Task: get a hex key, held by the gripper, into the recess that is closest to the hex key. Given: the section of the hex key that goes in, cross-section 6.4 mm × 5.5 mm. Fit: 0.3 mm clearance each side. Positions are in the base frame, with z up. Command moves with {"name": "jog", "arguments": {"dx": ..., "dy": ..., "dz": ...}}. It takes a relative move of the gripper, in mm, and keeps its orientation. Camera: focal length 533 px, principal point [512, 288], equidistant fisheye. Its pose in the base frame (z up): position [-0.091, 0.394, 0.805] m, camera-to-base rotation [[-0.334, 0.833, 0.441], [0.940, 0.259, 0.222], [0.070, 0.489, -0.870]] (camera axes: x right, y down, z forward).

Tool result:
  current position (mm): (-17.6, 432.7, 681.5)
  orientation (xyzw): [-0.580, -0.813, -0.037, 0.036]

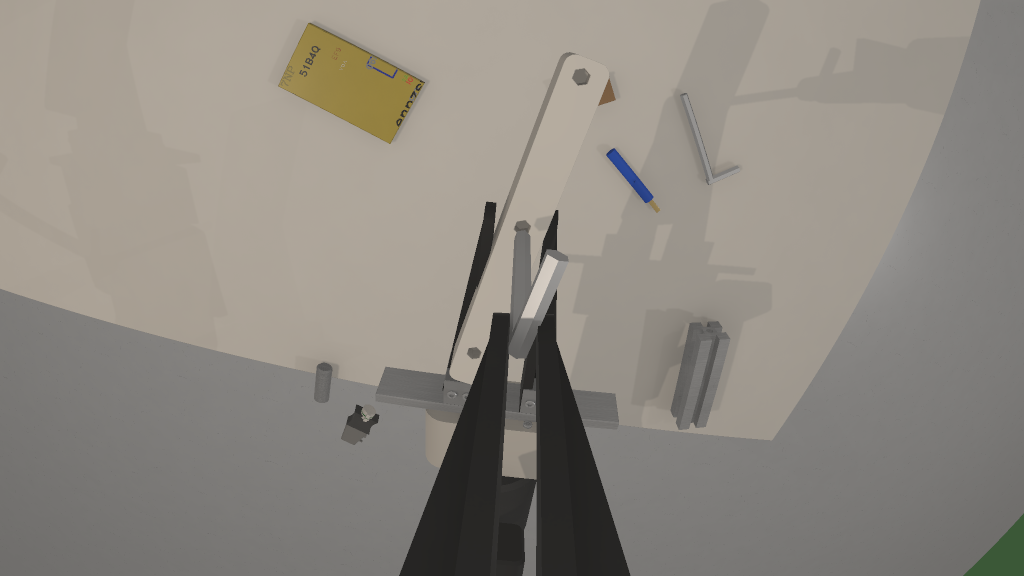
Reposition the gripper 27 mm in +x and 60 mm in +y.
{"name": "jog", "arguments": {"dx": 27.0, "dy": 60.0, "dz": 0.0}}
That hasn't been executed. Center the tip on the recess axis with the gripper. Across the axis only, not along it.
{"name": "jog", "arguments": {"dx": 0.1, "dy": 0.0, "dz": 0.0}}
